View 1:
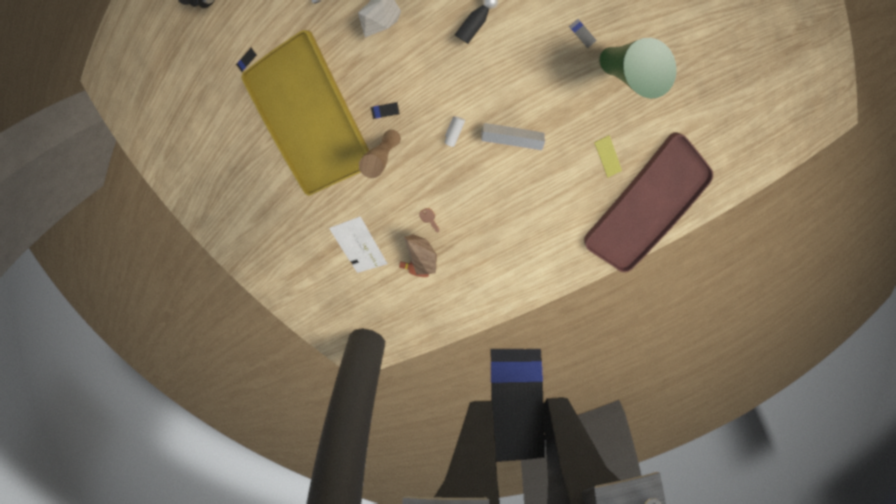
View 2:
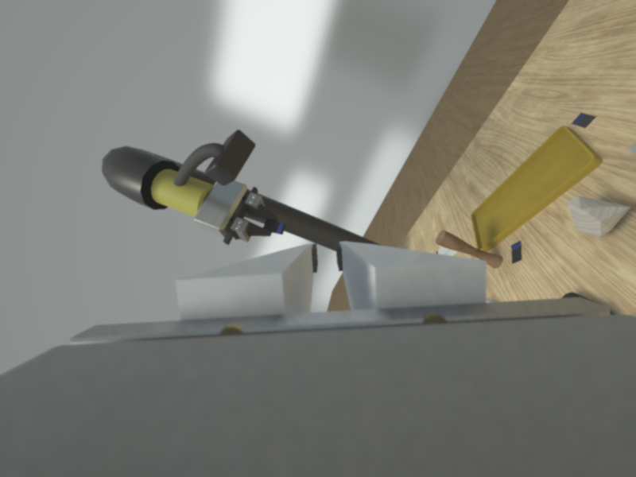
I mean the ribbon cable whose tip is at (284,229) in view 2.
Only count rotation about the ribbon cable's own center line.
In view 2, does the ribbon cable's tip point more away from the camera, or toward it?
toward
